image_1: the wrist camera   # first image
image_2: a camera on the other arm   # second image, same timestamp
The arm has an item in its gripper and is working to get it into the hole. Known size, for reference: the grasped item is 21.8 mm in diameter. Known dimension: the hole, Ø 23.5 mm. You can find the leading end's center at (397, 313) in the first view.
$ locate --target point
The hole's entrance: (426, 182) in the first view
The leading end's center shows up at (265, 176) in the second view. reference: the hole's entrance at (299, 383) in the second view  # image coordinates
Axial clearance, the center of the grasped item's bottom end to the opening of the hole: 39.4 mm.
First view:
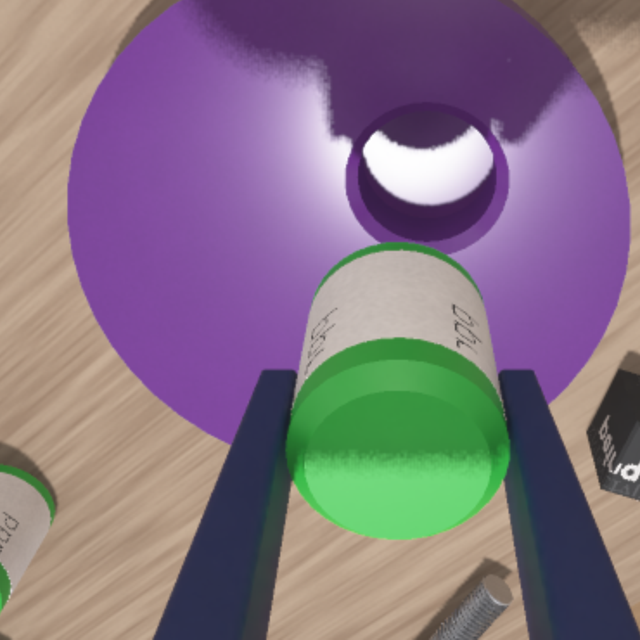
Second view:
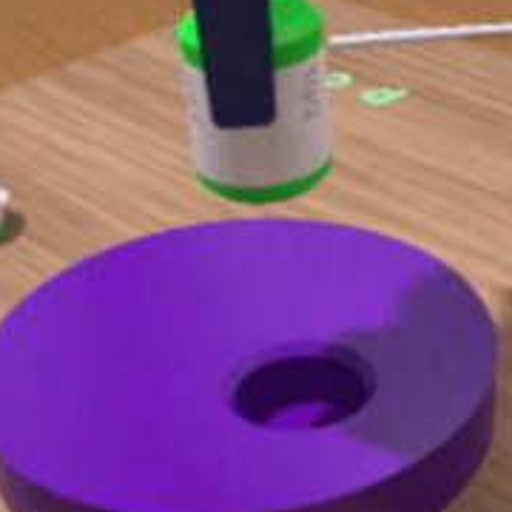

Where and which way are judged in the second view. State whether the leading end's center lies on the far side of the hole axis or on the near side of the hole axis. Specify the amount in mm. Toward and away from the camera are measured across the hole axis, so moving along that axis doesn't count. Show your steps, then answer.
The second view: leading end at (265, 176), hole at (299, 383)
The first view: leading end at (397, 313), hole at (426, 182)
Let g be the gap along the axis, d the offset away from the second view's camera, and s the offset to the right in the second view
s ≈ -2.9 mm
In the second view it looks 34.0 mm out along the axis: 0.82 g + 0.58 d = 34.0
In the first view it looks -3.1 mm across the axis (right is positive): -1.0 d - 0.06 s = -3.1
Solving: g = 39.1 mm, d = 3.3 mm
Final answer: 3.3 mm to the far side
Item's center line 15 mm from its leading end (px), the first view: (397, 381)
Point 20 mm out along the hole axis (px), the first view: (425, 230)
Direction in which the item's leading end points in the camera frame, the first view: [0.00, -0.41, 0.91]
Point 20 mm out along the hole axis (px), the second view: (291, 287)
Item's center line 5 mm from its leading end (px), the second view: (262, 149)
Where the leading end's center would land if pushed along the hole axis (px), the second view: (282, 374)
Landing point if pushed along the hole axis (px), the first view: (407, 199)
